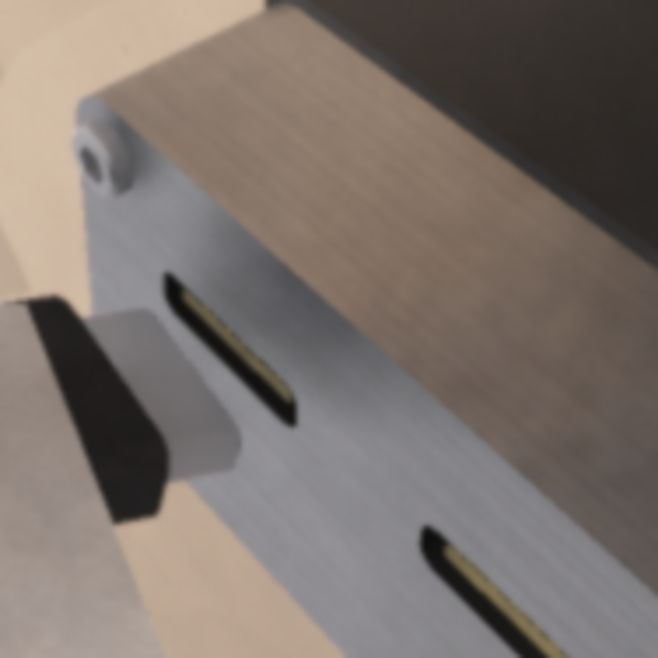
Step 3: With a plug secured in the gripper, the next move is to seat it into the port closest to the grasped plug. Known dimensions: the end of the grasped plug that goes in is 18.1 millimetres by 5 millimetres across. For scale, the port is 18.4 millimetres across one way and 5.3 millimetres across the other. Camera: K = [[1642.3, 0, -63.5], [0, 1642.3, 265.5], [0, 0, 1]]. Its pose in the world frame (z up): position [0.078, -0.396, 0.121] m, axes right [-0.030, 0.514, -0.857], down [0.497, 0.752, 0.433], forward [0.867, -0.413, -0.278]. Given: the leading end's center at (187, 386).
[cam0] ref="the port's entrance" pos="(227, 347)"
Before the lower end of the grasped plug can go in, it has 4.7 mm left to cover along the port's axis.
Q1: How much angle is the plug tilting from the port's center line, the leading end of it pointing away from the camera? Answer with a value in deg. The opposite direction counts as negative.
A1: +7
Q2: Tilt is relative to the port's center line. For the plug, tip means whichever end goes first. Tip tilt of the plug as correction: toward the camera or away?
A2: As correction, the tip should be tilted 7° toward the camera.
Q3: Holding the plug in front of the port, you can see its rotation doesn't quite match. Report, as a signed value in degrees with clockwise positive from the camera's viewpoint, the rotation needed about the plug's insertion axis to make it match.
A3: +4 degrees
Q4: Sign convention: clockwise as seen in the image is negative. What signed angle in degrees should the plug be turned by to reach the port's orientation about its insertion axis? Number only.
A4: -4
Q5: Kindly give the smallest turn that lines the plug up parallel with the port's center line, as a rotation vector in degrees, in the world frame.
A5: [-14, 11, 0]
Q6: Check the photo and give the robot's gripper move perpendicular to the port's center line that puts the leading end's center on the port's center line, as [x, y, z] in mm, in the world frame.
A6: [-0.6, -1.1, 0.0]
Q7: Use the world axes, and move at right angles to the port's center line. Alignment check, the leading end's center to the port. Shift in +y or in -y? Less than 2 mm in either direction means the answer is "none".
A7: none
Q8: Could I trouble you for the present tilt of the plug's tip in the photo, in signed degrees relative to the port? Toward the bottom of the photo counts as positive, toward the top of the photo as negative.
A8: +17°
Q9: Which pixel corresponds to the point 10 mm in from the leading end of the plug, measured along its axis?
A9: (77, 405)
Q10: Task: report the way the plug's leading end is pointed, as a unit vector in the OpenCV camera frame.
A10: [0.93, -0.13, 0.33]
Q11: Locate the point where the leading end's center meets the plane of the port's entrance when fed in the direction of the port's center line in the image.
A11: (233, 360)
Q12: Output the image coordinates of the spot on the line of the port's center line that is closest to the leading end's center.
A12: (181, 372)
